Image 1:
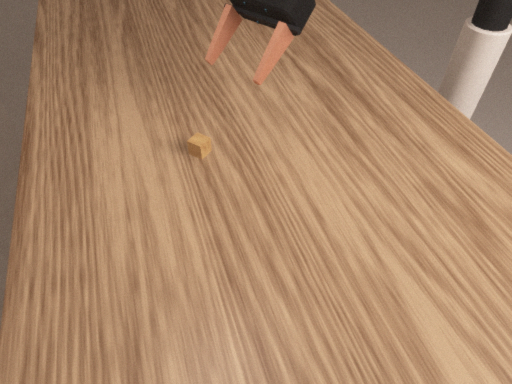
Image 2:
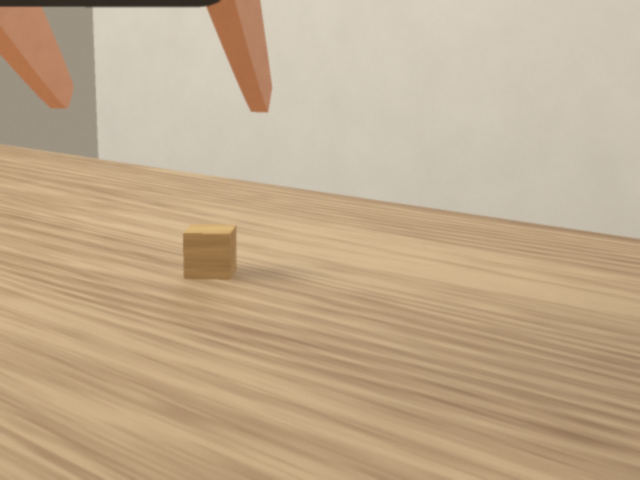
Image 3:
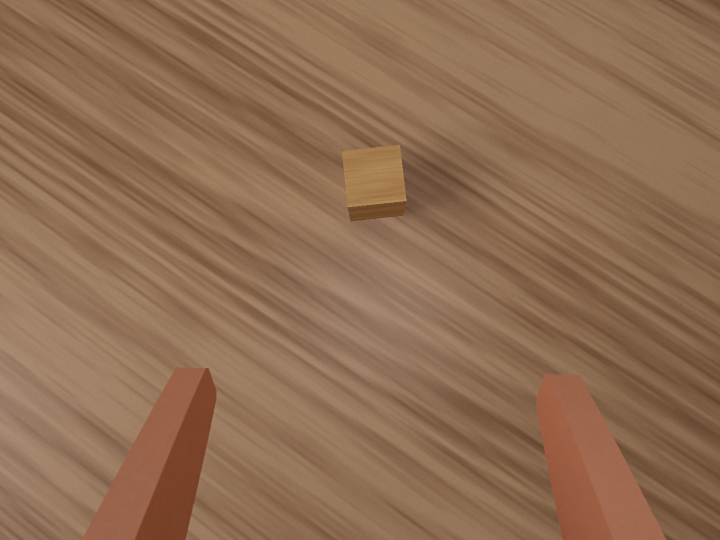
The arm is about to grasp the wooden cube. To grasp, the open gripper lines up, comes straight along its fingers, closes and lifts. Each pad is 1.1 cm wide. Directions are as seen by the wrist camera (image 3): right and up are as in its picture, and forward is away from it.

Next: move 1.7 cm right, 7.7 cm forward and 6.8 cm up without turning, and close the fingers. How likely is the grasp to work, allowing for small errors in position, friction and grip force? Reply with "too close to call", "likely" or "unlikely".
likely

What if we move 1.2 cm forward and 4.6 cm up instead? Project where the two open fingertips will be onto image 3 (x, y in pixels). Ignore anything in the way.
[226, 191] and [523, 193]
